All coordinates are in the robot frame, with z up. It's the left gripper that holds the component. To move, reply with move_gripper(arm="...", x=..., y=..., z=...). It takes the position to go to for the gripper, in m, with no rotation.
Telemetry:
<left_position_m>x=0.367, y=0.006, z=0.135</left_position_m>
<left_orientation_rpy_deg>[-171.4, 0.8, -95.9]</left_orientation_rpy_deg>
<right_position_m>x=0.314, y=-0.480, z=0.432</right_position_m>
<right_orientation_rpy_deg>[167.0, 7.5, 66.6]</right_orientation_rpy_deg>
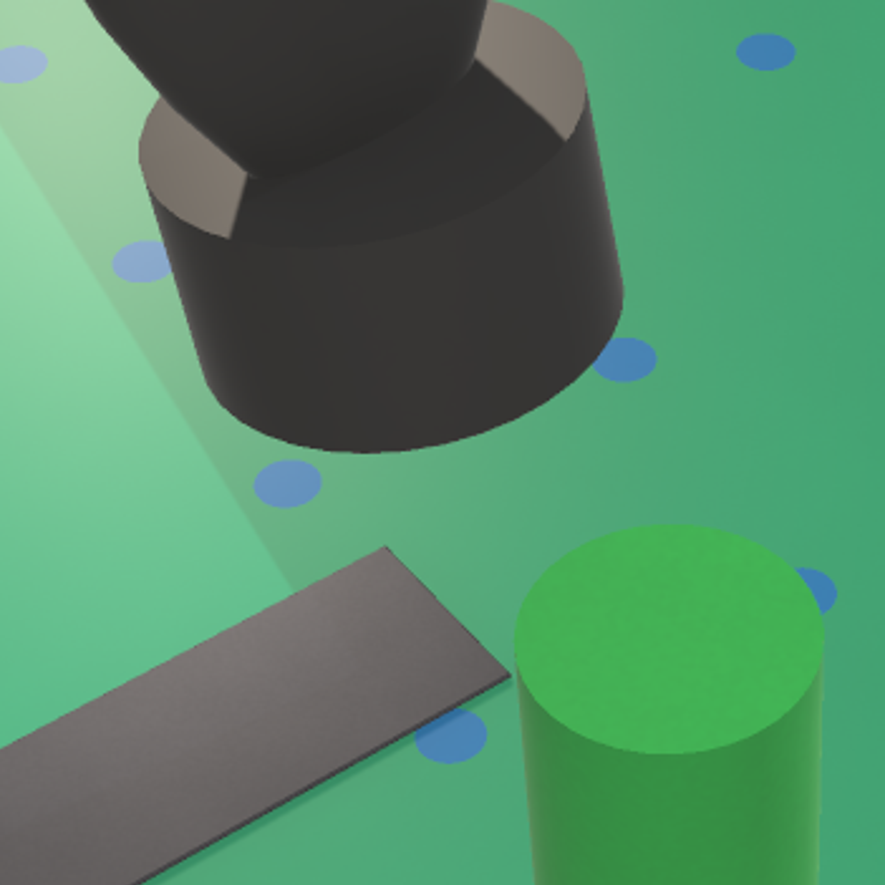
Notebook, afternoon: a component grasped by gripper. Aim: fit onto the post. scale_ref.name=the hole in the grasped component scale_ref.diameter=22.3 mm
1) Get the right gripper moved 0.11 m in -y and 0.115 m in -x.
move_gripper(arm="right", x=0.199, y=-0.590, z=0.432)
